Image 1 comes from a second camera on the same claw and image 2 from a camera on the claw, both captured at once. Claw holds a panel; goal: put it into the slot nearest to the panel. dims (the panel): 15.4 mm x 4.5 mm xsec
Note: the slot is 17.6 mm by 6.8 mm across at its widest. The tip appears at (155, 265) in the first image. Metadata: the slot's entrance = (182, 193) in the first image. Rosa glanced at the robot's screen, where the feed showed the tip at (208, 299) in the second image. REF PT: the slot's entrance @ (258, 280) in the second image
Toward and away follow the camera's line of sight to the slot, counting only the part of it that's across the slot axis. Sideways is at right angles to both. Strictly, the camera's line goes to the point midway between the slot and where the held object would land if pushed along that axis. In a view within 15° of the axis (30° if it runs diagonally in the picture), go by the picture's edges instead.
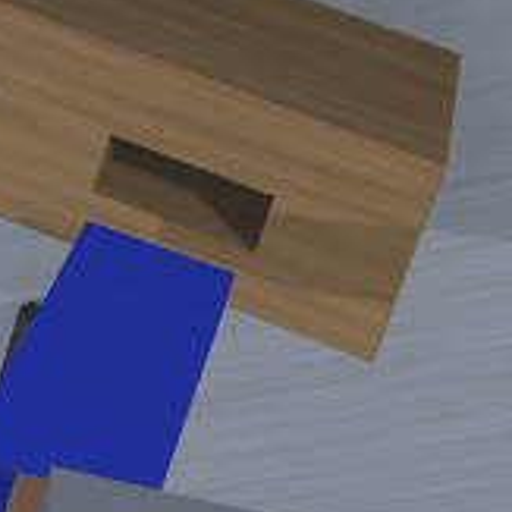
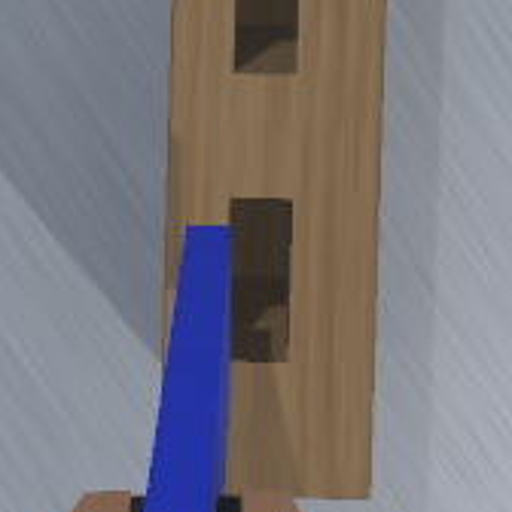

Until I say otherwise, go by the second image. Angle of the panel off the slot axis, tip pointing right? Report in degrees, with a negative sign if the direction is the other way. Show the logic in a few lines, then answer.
Tip at (208, 299)
30 mm back along its center line: (197, 418)
If it were straight, that would be at (197, 418)
The difference has a component of 0.0 px right
At about 11.62 px/mm, that's 0.0 / 11.62 = 0.0 mm
Its rear end leans asin(0.0 / 30) = 0° that way
=> 0
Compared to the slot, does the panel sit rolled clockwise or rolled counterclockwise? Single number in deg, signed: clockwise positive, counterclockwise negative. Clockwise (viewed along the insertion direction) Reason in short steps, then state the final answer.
Across its tip, its midline runs from (186, 299) to (230, 299)
Matched to the slot, that would run from (186, 298) to (230, 299)
So it's rolled about 2° counterclockwise
=> -2
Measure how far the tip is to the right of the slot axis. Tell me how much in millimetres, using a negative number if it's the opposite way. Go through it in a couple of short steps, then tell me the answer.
Tip at (208, 299), slot at (258, 280)
Gap along the axis ≈ 6.3 mm
Pushed straight in, it lands at (210, 279)
Its miss has a component of 48.2 px left
Scale that way ≈ 9.4 px/mm
Offset = 48.2 / 9.4 = 5.1 mm
=> -5.1
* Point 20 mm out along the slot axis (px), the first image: (140, 286)
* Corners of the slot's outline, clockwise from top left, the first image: (110, 133), (274, 196), (254, 254), (91, 191)
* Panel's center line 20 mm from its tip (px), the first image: (109, 369)
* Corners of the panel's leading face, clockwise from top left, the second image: (186, 225), (230, 225), (230, 373), (186, 373)
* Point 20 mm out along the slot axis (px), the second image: (257, 350)
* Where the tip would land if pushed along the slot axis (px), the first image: (167, 237)
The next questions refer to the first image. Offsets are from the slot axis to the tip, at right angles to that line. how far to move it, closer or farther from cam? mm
closer, 5.1 mm
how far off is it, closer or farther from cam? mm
farther, 5.1 mm
